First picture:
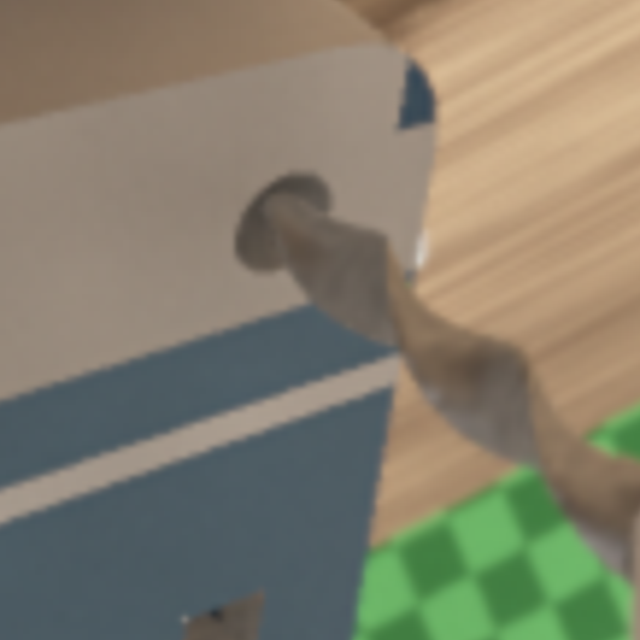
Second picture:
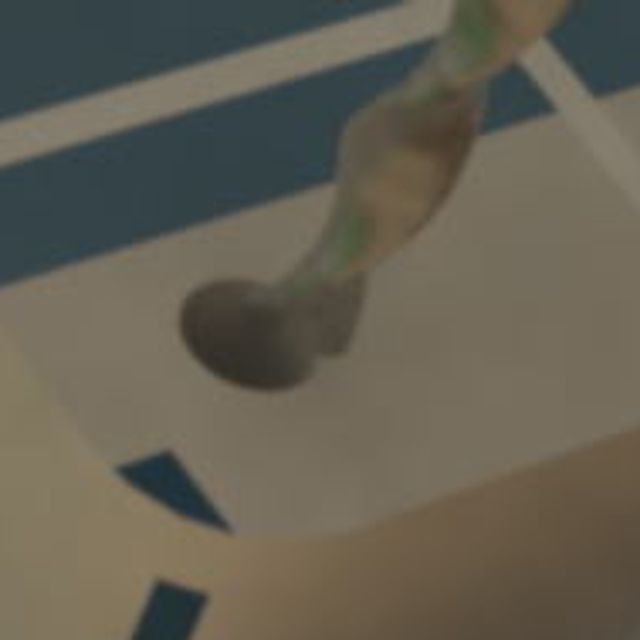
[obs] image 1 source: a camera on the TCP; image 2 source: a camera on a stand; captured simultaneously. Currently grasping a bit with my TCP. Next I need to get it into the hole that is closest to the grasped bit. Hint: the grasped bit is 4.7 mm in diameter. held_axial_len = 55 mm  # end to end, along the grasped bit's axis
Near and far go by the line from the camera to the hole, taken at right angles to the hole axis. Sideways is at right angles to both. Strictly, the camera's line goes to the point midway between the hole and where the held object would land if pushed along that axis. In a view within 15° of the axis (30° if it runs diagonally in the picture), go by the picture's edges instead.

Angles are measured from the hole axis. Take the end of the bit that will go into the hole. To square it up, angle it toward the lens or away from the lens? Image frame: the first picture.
Toward the lens

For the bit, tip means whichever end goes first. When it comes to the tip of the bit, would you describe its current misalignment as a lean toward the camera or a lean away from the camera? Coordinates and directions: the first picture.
Away

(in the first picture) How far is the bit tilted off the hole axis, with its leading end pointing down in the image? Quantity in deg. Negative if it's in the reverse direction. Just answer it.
0.5

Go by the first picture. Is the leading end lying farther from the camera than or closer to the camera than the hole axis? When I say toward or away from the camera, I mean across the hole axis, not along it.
Closer

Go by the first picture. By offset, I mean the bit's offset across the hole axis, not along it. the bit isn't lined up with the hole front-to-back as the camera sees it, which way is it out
forward, toward the camera

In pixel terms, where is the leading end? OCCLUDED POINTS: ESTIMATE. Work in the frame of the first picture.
[293, 219]

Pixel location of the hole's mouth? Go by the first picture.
[283, 222]

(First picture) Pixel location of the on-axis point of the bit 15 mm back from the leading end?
[457, 360]

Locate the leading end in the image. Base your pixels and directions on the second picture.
[293, 328]

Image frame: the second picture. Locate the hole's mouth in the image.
[250, 334]

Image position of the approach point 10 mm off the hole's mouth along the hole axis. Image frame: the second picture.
[323, 165]

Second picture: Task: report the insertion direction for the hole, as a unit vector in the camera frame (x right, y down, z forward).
[-0.39, 0.58, 0.72]

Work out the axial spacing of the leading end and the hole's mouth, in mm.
1.6

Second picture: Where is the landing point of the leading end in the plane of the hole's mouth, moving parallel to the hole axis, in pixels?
[282, 354]

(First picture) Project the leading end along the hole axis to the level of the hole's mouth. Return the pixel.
[276, 203]
